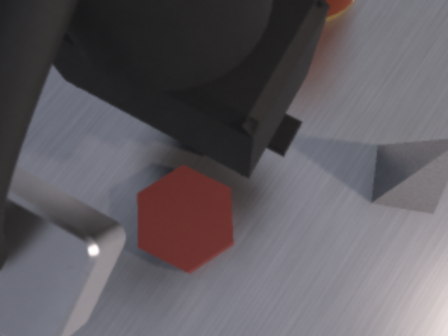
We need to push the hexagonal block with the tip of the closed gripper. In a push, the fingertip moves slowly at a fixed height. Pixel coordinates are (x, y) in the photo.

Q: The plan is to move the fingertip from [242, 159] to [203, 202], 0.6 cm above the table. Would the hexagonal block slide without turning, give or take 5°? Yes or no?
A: Yes
